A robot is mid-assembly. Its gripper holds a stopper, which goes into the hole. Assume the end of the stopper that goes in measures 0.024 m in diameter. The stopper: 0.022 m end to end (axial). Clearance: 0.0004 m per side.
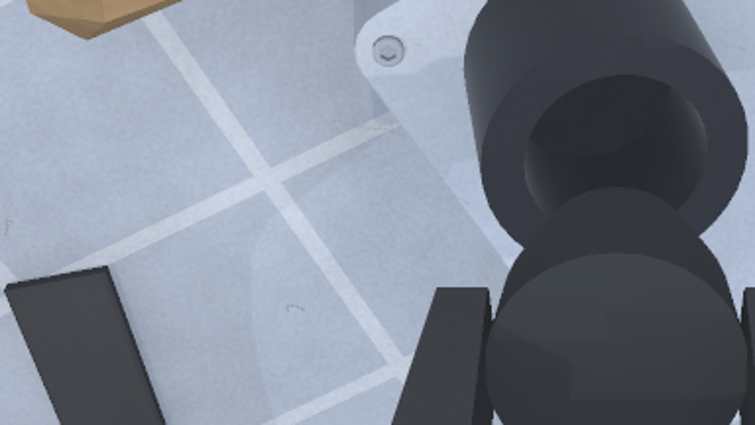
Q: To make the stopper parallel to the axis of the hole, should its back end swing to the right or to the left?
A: Right

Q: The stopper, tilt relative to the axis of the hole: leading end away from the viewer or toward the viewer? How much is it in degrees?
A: Away, 9°

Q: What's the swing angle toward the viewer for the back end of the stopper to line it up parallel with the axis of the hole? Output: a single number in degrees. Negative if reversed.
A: -9

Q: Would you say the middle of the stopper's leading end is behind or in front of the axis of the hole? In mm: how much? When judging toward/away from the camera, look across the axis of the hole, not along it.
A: In front, 3.9 mm

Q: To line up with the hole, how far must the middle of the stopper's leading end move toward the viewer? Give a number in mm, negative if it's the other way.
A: -3.9
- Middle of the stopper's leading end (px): (616, 260)
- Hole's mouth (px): (616, 158)
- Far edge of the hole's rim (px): (641, 230)
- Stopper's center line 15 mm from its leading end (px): (616, 331)
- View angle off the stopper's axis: 28°
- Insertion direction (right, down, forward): [-0.18, -0.46, 0.87]
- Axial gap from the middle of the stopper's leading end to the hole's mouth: 26.6 mm
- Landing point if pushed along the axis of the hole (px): (579, 144)
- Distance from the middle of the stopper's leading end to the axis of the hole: 5.6 mm
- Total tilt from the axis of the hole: 12°
